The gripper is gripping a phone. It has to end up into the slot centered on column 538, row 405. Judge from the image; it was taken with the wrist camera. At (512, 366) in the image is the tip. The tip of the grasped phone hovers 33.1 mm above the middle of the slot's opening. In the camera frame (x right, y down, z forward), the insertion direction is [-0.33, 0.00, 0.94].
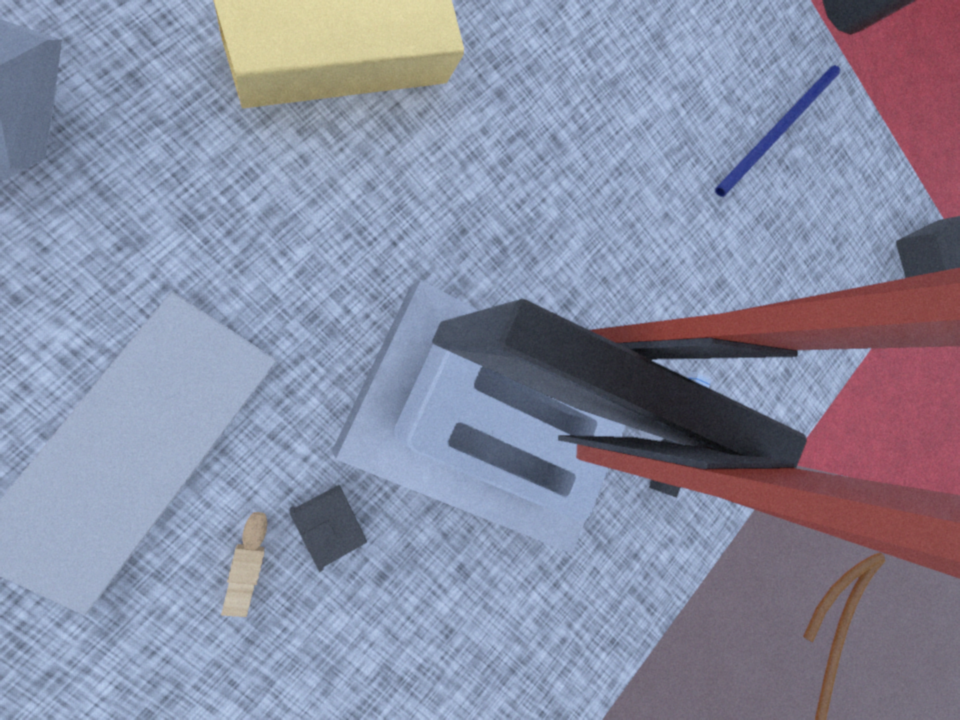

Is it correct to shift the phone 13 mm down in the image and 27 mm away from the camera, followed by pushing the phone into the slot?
Not yet. Tilt the phone's rear end 2.6° up in the image and 8.0° away from the camera, pivoting on its tip. Then make that move, and slide it straight in.
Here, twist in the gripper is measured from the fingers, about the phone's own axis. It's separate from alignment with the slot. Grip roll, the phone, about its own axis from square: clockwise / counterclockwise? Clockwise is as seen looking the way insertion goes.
Clockwise
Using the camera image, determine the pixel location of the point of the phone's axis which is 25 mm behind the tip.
(533, 370)
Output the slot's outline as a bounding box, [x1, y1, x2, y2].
[472, 363, 599, 444]
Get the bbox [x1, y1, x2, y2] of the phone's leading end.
[433, 322, 586, 407]
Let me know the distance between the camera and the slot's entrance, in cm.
22.5 cm
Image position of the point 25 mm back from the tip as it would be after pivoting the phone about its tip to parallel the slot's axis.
(545, 367)
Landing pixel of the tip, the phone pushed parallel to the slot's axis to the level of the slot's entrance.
(479, 364)
